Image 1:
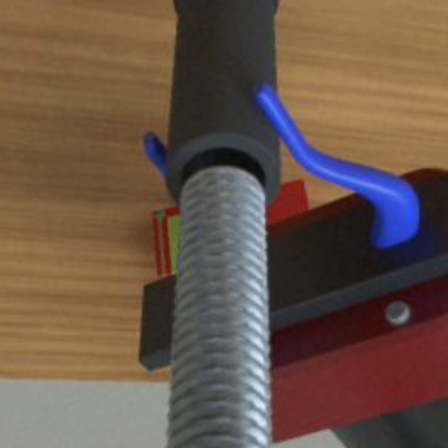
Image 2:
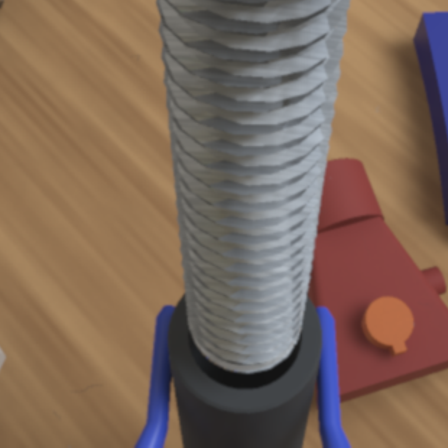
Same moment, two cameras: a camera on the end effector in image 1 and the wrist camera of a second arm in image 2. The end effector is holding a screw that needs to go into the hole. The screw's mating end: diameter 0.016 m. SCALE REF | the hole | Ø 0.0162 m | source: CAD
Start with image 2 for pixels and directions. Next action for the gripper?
It's lined up and straight, so slide it straight in.
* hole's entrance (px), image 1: (223, 180)
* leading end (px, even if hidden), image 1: (222, 196)
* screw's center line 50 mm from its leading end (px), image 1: (219, 423)
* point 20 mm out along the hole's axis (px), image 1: (221, 257)
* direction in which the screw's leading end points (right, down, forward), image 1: [0.02, -0.76, 0.65]
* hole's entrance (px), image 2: (245, 333)
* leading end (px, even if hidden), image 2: (245, 319)
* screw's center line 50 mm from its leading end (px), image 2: (251, 66)
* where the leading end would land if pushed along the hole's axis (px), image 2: (245, 333)
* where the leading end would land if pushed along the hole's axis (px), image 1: (223, 180)
